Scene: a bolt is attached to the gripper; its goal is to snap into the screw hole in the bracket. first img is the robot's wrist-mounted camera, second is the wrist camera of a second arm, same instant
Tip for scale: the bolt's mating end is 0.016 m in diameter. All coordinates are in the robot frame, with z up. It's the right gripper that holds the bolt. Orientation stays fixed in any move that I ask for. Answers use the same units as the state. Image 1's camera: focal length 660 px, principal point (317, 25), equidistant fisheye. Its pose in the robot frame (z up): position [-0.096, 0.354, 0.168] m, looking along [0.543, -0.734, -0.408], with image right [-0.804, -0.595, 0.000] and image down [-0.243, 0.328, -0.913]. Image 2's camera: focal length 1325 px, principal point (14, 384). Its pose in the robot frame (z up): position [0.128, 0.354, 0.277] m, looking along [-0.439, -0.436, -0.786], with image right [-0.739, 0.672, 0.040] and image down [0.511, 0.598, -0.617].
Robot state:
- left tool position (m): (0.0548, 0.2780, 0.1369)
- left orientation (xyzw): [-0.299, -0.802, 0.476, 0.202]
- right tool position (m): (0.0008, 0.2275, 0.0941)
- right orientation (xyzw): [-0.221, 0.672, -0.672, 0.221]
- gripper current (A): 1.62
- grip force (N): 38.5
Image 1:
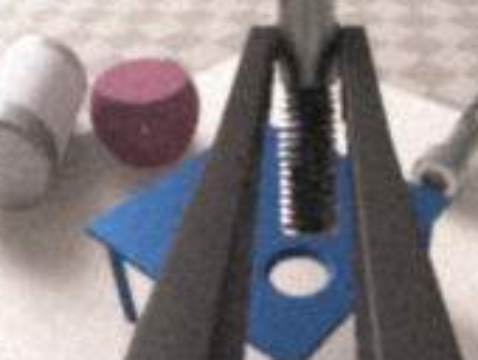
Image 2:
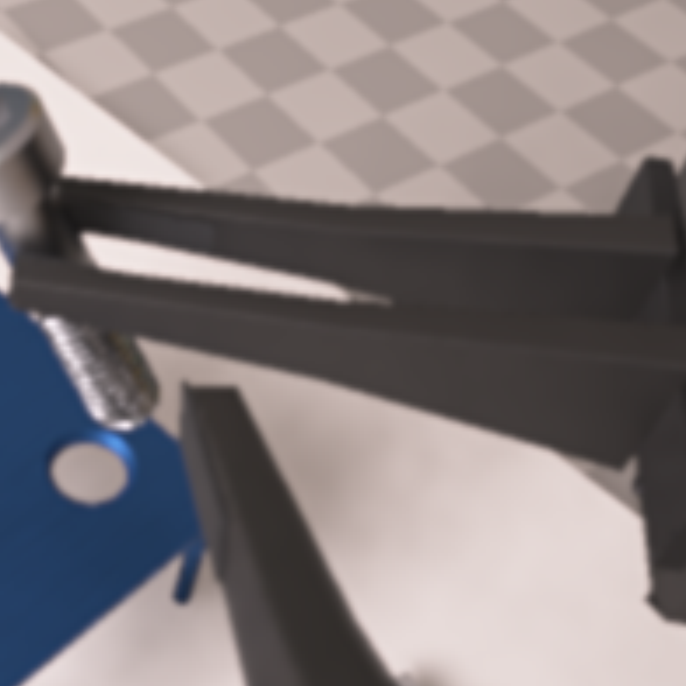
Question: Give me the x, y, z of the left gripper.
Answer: (0.0548, 0.2780, 0.1369)

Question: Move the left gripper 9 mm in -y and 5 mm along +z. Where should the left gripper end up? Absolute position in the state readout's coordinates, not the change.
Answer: (0.0548, 0.2690, 0.1419)

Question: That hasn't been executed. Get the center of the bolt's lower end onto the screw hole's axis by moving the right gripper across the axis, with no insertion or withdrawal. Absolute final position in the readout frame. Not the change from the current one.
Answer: (0.0072, 0.2249, 0.0941)
